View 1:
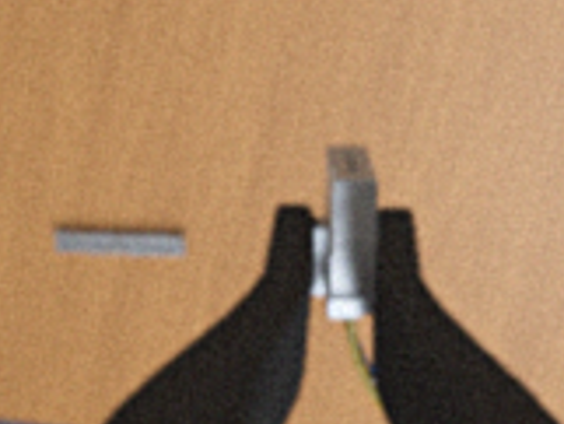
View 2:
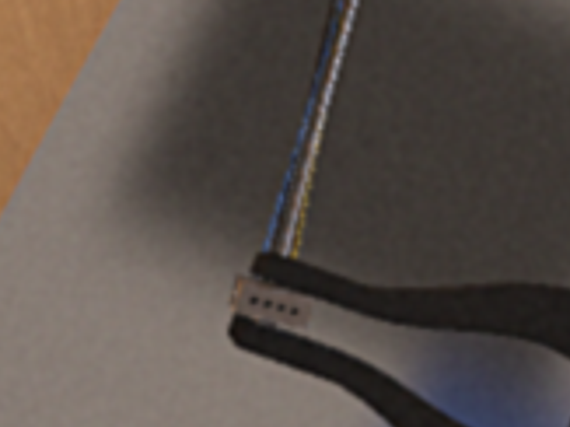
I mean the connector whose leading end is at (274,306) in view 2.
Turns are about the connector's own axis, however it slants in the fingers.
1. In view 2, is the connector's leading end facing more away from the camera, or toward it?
toward
